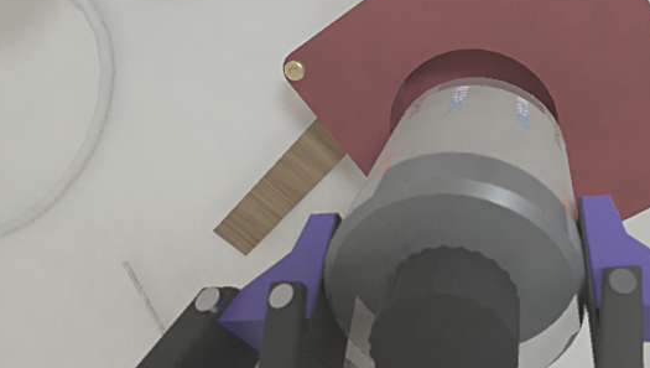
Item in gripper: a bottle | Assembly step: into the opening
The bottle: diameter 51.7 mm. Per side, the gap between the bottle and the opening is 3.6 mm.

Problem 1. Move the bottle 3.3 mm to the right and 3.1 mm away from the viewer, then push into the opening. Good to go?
No. That move goes the wrong way. Shift the bottle 3.3 mm to the left and 3.1 mm away from the viewer. Then slide it straight in.
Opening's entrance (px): (473, 131)
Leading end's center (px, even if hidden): (478, 156)
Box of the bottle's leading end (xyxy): [400, 82, 558, 223]
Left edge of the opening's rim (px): (390, 114)
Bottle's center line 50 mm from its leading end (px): (458, 267)
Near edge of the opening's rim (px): (489, 50)
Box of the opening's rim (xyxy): [389, 49, 558, 204]
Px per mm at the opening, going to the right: 2.9
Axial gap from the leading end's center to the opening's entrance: 23.3 mm
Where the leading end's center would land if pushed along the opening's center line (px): (484, 125)
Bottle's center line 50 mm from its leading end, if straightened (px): (458, 267)
